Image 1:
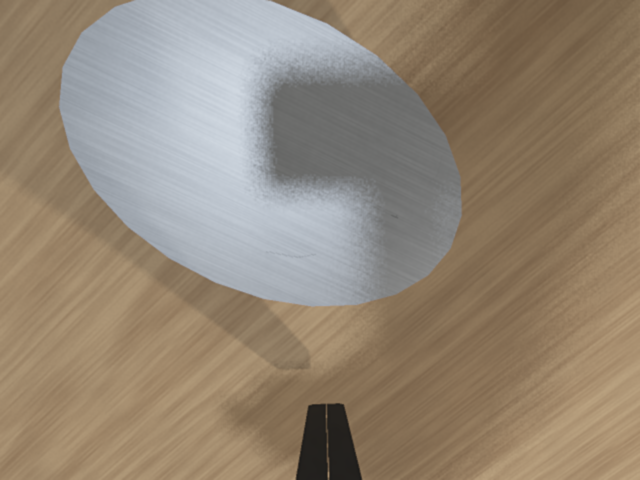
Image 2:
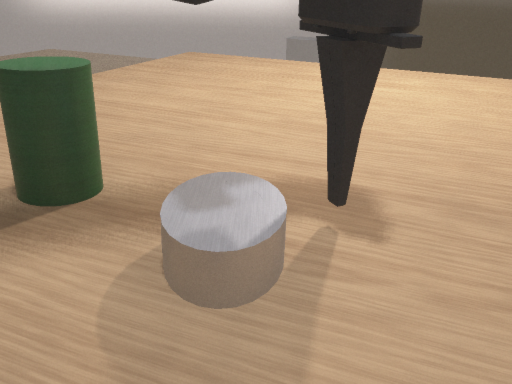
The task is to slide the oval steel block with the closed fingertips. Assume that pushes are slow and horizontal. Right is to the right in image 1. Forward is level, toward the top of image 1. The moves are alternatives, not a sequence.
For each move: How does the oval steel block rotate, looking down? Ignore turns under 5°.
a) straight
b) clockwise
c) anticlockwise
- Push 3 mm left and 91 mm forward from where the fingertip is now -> c
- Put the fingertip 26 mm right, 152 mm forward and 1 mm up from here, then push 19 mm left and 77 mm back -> b
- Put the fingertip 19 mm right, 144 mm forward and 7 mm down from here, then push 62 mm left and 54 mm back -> c
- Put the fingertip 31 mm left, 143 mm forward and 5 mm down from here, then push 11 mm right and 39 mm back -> a
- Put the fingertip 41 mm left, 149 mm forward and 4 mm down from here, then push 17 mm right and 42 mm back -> a
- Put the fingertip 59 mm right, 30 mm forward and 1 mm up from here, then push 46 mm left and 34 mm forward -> a
